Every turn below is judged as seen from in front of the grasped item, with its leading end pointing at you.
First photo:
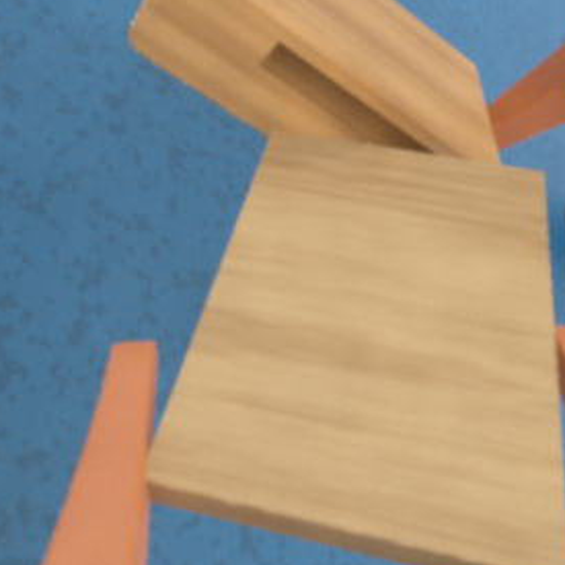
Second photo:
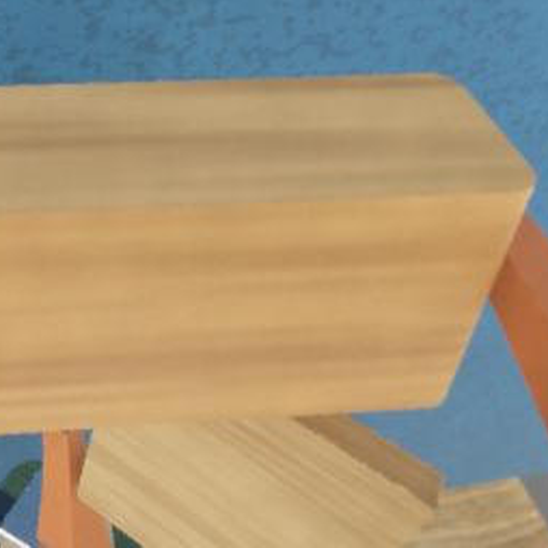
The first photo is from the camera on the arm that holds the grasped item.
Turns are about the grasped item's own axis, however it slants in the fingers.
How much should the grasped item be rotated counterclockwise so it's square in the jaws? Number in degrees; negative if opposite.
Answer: 1
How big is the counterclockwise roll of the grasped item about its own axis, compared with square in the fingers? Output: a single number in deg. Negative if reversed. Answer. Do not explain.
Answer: -1
